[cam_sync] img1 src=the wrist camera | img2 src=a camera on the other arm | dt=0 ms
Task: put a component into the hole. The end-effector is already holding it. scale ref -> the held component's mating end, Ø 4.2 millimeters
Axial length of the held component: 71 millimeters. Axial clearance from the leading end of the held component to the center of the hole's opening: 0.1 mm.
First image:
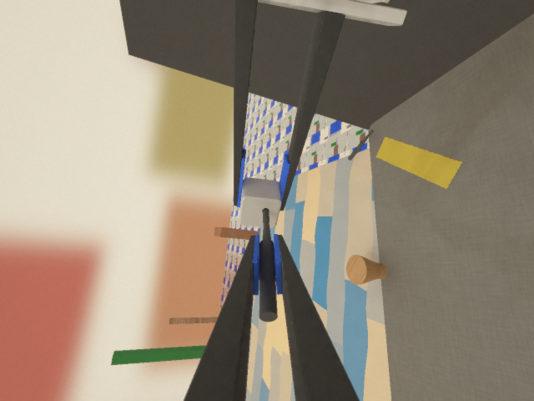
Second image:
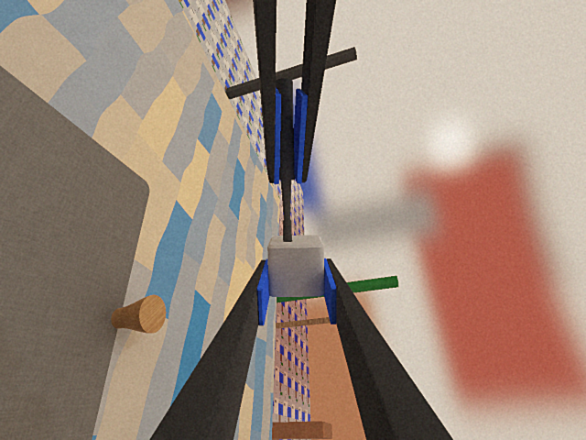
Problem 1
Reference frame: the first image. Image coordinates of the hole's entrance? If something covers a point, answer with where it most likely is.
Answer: [265, 211]

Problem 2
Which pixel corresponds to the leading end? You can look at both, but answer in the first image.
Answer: [265, 212]

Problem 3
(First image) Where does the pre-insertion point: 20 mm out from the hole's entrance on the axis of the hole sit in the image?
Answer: [266, 232]

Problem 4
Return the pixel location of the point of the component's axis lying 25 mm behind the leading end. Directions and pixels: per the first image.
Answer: [266, 239]

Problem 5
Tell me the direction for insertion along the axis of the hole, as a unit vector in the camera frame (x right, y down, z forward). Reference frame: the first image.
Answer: [-0.02, -0.59, 0.81]

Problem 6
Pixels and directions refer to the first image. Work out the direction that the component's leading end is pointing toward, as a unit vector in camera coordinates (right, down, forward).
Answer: [-0.02, -0.59, 0.81]

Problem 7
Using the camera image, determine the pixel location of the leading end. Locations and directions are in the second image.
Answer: [287, 240]

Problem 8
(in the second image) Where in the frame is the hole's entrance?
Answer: [287, 241]

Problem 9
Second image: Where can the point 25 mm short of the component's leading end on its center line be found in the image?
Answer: [286, 187]

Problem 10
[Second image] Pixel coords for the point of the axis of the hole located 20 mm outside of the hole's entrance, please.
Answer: [286, 198]

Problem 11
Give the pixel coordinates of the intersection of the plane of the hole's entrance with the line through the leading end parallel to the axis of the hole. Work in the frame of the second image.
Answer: [287, 240]

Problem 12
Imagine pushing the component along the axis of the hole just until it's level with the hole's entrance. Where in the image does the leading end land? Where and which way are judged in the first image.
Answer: [265, 212]

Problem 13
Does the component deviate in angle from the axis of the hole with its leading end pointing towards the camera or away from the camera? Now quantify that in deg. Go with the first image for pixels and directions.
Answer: 0°

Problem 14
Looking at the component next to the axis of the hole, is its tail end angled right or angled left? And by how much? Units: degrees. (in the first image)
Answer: 0°

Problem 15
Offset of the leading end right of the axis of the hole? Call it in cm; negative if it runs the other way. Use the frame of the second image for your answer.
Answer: 0.0

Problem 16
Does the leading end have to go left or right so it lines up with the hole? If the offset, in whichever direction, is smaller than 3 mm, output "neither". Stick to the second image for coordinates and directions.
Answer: neither
